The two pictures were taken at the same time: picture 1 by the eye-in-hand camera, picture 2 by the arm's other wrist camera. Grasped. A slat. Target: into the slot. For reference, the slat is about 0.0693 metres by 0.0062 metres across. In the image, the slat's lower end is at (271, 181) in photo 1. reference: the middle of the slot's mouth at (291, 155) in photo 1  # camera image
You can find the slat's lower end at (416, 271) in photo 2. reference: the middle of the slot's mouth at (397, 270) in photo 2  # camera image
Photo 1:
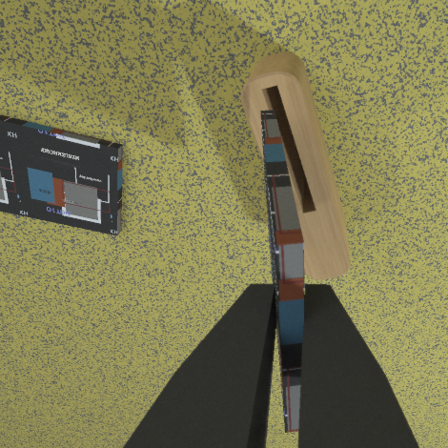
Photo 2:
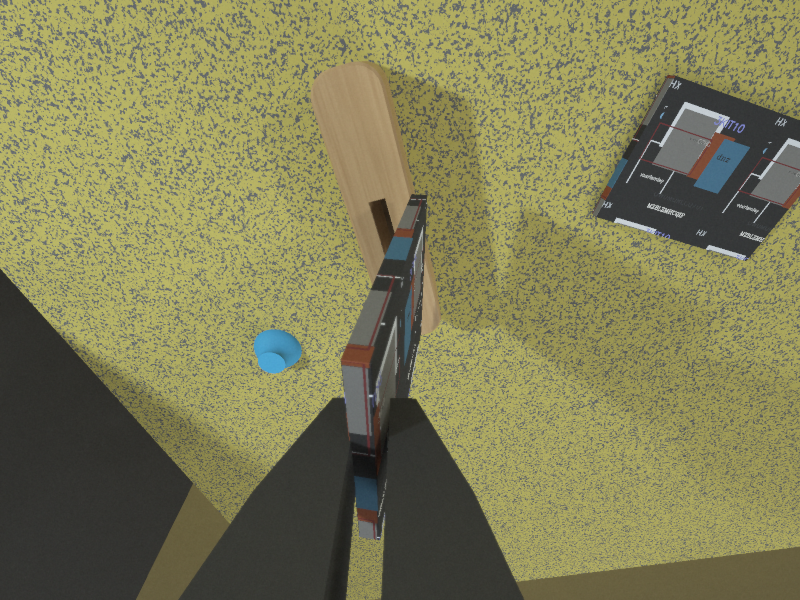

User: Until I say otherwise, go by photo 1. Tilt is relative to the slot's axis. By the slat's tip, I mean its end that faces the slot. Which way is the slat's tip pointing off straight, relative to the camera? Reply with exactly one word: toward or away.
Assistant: away

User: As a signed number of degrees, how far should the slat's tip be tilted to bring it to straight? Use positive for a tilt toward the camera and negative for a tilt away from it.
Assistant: +4.4°

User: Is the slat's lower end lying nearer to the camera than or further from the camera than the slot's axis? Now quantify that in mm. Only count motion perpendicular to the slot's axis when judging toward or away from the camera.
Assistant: further, 8.4 mm

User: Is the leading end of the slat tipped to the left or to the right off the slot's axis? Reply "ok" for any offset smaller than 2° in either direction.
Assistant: left

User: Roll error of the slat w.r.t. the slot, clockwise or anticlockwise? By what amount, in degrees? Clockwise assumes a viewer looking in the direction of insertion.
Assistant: clockwise, 15.0°

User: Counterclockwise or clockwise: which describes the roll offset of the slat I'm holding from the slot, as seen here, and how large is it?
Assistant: Clockwise, 15.0°.
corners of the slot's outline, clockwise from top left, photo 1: (261, 89), (277, 85), (315, 210), (302, 213)
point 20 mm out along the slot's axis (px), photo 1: (288, 174)
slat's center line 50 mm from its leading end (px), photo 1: (279, 243)
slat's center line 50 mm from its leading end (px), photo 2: (397, 343)
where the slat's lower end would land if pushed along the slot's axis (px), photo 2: (416, 257)
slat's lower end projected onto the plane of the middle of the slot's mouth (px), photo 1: (274, 167)

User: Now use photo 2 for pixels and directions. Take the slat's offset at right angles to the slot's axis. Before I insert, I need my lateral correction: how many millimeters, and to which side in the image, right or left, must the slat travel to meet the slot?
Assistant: 9.0 mm, left

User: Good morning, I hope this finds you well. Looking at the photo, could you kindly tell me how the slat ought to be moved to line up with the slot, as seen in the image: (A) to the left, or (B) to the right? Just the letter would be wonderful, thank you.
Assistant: A

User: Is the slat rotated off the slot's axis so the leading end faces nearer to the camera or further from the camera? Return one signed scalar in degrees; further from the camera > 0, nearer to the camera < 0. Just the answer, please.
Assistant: -2.4

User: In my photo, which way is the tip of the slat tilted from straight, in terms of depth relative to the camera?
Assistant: Toward the camera
